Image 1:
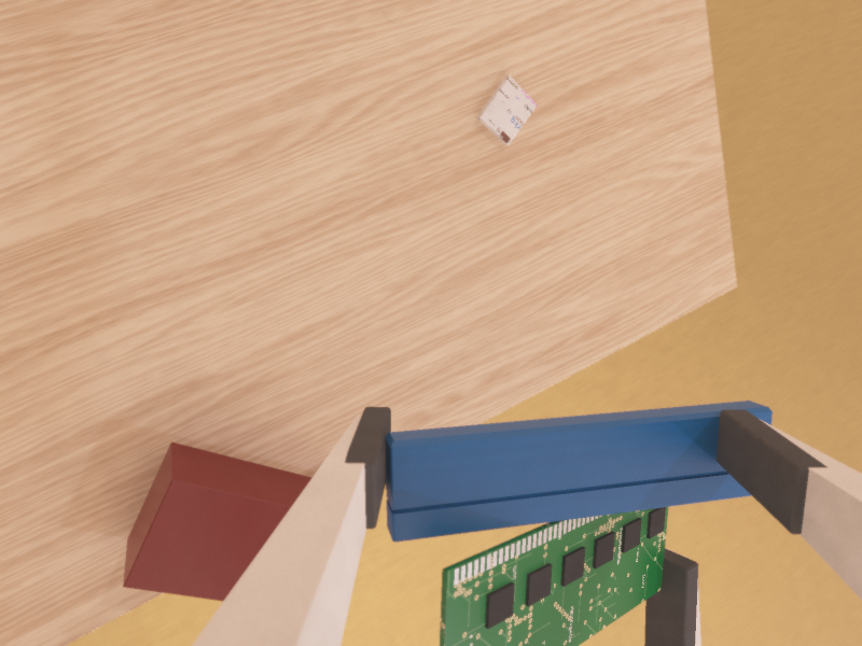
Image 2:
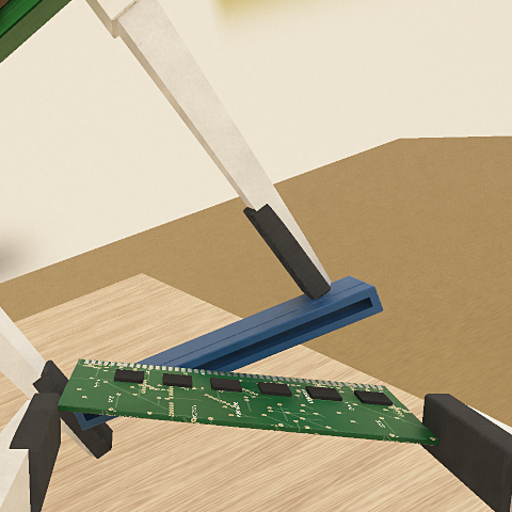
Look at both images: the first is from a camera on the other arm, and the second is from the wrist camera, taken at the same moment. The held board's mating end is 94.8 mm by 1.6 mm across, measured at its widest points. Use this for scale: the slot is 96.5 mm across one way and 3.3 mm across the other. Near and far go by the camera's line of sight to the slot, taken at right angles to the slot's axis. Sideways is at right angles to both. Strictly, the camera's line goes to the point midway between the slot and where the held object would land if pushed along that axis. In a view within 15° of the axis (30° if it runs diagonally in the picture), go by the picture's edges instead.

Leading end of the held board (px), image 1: (578, 510)
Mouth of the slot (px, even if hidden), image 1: (586, 509)
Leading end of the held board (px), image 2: (229, 374)
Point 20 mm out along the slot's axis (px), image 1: (584, 582)
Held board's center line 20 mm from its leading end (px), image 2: (236, 397)

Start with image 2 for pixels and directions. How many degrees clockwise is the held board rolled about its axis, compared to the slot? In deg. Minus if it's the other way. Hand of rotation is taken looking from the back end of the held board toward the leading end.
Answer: 27
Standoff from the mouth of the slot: 2.1 mm
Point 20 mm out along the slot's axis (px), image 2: (233, 380)

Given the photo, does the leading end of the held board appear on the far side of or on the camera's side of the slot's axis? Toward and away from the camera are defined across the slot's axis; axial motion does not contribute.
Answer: Far side

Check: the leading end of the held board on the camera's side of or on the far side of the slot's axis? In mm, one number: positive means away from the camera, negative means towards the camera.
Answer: 4.1
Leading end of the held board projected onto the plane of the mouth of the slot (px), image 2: (228, 372)
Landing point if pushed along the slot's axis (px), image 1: (578, 503)
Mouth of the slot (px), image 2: (224, 360)
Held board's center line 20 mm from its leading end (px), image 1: (573, 582)

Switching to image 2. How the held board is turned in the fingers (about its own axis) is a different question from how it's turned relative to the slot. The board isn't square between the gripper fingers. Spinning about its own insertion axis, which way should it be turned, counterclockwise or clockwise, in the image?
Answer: counterclockwise

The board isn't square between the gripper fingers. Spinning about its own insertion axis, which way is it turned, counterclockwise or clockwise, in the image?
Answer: clockwise

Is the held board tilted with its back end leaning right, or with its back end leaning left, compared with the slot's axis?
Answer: Left
